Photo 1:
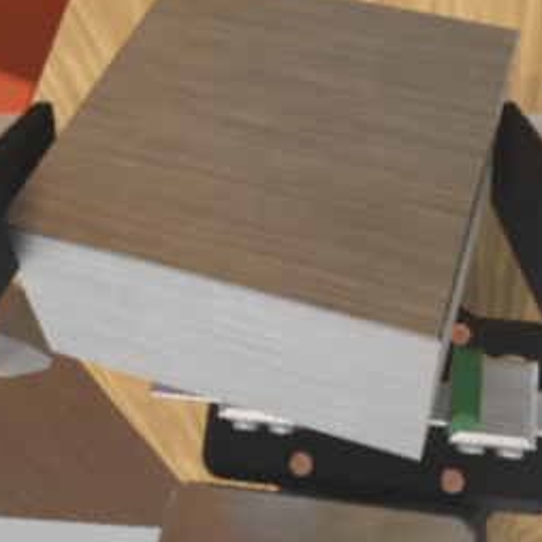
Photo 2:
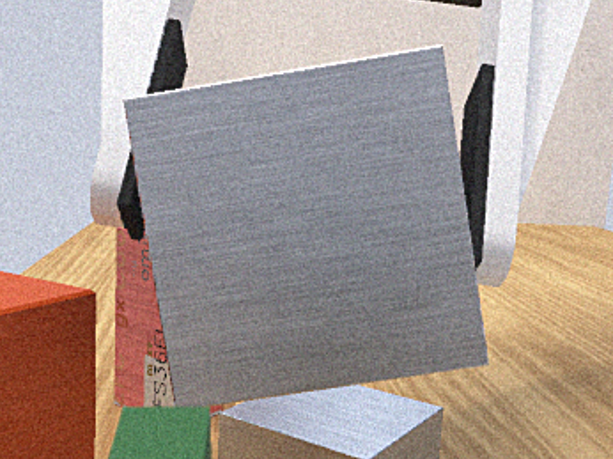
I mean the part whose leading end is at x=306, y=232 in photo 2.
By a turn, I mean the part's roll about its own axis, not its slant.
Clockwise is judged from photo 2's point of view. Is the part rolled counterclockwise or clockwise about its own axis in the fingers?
Counterclockwise

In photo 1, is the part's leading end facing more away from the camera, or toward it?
Away
